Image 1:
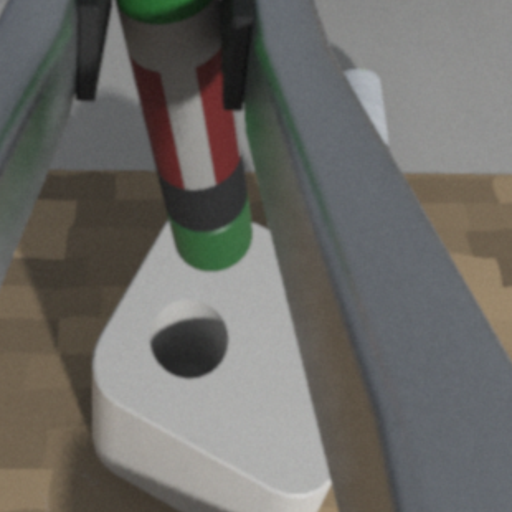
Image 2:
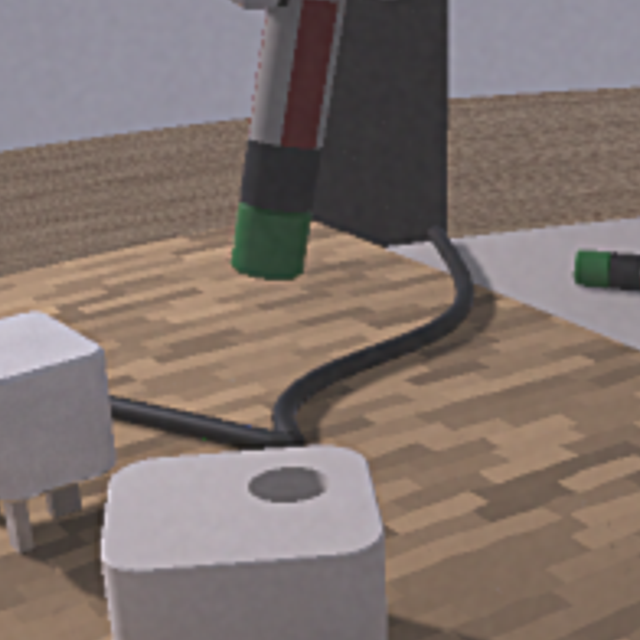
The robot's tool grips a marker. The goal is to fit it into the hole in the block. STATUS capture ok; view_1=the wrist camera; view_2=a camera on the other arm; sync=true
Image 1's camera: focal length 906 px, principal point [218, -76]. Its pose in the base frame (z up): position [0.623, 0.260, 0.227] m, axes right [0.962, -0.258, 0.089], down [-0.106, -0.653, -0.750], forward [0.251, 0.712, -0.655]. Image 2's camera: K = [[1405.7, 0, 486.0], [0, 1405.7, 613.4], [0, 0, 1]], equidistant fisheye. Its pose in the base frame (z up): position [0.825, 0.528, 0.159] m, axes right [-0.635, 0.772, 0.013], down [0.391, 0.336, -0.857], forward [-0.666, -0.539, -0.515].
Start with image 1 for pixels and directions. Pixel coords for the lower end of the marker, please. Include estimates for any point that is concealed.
[213, 237]
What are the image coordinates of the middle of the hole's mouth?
[189, 337]
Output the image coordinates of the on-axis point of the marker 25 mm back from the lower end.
[197, 152]
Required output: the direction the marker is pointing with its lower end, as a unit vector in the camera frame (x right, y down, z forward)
[0.10, 0.76, 0.64]
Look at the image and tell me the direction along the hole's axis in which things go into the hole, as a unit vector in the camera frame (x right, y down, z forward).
[-0.09, 0.75, 0.66]
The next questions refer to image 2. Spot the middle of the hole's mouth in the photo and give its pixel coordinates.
[289, 484]
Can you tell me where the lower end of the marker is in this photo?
[266, 273]
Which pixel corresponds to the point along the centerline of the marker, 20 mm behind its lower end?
[281, 168]
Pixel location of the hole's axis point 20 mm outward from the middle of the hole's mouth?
[283, 391]
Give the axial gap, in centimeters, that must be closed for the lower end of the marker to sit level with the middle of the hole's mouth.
4.4 cm
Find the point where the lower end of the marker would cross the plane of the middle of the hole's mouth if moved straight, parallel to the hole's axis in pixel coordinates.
[277, 482]
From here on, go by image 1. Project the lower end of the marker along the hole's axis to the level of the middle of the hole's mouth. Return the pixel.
[195, 348]
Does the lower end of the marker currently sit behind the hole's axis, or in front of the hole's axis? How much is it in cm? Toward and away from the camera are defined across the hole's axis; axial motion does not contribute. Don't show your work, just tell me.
0.2 cm in front
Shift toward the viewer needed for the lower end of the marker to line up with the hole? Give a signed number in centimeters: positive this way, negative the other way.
-0.2
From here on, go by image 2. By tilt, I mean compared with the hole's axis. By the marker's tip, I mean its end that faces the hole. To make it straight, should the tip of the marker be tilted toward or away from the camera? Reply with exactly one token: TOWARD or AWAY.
AWAY
